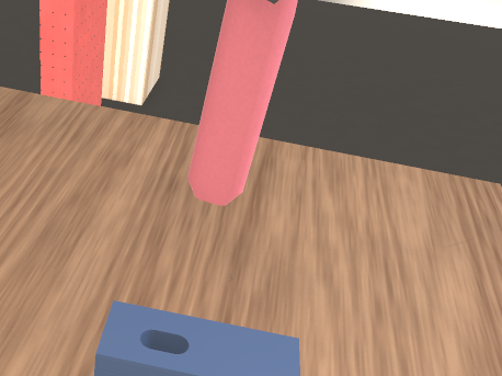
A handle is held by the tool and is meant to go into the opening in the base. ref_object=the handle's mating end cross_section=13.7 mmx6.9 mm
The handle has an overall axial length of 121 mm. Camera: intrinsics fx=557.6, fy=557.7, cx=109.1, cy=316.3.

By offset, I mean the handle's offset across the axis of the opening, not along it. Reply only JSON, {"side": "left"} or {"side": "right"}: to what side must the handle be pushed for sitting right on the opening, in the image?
{"side": "left"}

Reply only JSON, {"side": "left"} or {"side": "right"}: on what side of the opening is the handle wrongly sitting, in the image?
{"side": "right"}

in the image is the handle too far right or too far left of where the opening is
too far right

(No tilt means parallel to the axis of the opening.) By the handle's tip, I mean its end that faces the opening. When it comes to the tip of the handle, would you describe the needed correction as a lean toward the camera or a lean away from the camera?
Away

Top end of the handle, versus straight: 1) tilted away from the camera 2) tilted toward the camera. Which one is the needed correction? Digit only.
2

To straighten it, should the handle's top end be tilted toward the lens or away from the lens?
Toward the lens, 7 degrees.

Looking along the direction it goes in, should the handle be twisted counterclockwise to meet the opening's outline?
Yes.

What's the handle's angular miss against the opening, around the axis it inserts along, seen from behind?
13 degrees clockwise

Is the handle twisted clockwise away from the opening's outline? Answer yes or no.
Yes

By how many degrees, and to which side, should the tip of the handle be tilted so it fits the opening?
2° to the right

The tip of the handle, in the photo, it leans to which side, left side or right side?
left

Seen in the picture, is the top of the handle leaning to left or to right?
right
